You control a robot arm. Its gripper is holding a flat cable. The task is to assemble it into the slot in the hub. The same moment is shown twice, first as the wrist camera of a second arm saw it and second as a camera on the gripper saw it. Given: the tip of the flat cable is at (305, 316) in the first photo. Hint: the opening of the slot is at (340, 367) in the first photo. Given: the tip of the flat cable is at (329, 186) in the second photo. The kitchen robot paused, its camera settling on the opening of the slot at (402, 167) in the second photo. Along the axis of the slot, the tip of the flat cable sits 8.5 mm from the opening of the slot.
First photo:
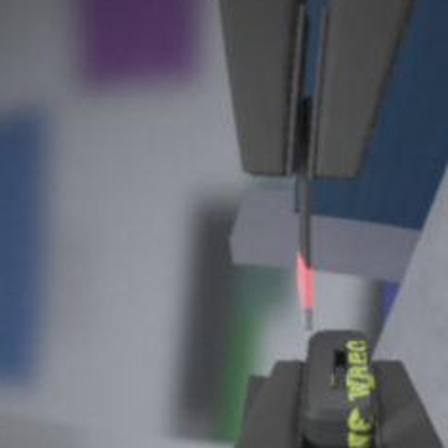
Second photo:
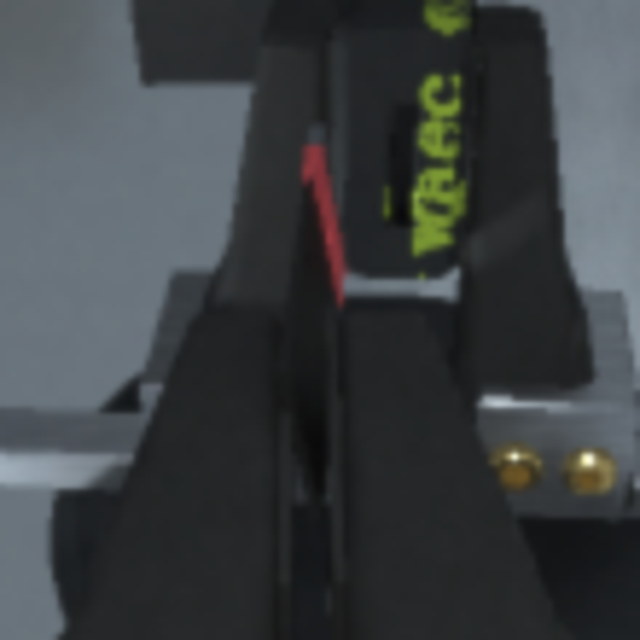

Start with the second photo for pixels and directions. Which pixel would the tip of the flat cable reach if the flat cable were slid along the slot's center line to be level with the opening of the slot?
(336, 138)

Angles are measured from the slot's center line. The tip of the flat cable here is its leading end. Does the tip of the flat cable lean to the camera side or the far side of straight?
It leans to the far side, by 3°.

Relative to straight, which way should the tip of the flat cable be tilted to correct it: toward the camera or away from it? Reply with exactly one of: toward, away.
toward

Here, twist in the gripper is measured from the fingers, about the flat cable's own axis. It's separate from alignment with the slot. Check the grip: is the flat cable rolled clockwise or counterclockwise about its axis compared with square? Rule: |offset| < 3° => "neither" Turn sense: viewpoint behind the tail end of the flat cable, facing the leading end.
Counterclockwise

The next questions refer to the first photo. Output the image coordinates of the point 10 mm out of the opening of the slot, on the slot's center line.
(340, 315)

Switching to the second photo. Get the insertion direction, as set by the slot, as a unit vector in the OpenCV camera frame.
[0.07, -0.66, 0.75]

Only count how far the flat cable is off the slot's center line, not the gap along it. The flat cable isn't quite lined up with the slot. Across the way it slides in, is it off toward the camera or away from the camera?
toward

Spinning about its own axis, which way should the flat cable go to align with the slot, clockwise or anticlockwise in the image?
It should go clockwise.

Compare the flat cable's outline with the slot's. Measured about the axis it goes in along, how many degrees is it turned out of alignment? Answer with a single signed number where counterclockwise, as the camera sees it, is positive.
+10 degrees

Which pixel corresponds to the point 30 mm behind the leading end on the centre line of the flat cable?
(305, 398)

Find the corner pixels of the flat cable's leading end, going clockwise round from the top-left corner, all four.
(310, 125), (324, 123), (347, 244), (334, 246)

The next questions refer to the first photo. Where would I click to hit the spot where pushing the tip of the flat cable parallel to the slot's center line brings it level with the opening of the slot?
(307, 359)

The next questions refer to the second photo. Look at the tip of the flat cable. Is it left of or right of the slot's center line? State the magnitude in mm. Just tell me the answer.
Left, 6 mm

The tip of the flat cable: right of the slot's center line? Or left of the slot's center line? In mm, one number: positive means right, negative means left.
-6
